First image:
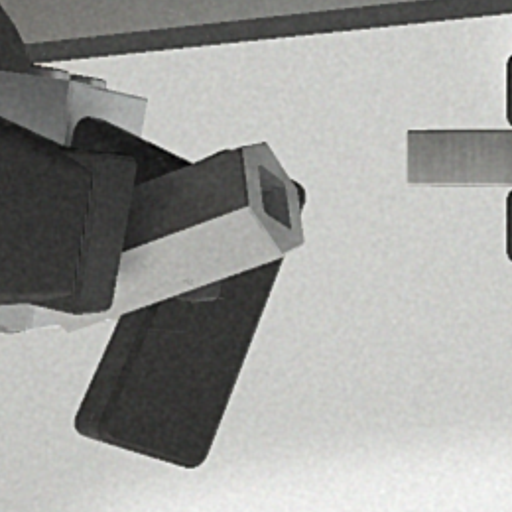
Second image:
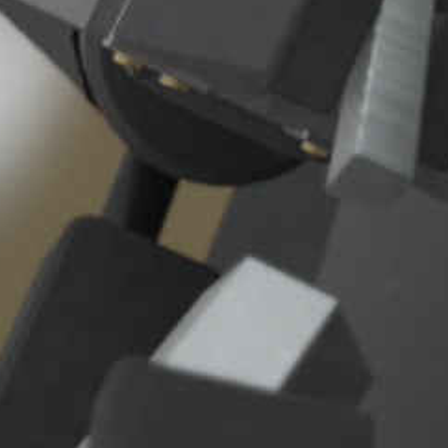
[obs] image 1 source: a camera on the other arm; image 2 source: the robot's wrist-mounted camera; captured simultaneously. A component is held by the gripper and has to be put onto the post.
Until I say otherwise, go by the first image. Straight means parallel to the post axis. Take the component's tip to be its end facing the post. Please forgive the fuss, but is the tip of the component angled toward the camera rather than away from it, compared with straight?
No
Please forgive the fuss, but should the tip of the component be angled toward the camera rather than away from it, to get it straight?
Yes
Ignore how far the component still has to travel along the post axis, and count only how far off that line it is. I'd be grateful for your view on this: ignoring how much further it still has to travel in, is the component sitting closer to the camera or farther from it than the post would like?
closer
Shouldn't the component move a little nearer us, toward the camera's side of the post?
No
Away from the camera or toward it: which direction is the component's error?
Toward the camera.
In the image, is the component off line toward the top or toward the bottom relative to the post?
Toward the bottom
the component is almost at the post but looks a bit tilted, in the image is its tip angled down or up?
its tip is angled up.
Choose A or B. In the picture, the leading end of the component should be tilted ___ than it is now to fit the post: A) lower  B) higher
A
